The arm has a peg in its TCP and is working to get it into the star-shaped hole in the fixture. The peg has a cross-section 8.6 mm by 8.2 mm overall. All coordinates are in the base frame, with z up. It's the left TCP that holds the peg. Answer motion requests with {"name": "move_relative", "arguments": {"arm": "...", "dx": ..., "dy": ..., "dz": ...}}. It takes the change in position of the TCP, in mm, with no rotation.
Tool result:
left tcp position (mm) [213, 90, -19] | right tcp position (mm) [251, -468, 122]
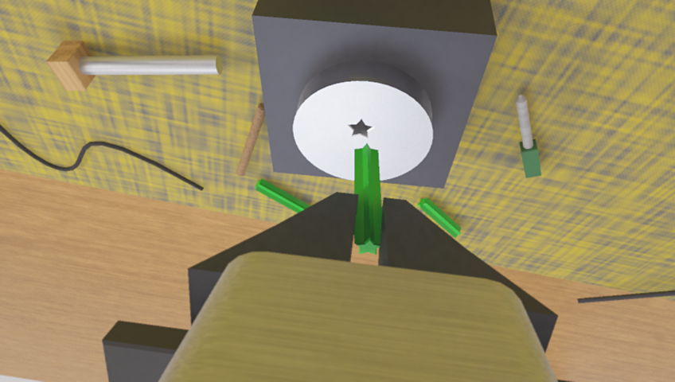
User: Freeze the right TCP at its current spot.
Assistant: {"name": "move_relative", "arguments": {"arm": "right", "dx": 0, "dy": 0, "dz": 0}}
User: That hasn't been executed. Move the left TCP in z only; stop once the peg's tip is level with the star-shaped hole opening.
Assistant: {"name": "move_relative", "arguments": {"arm": "left", "dx": 0, "dy": 0, "dz": -27}}
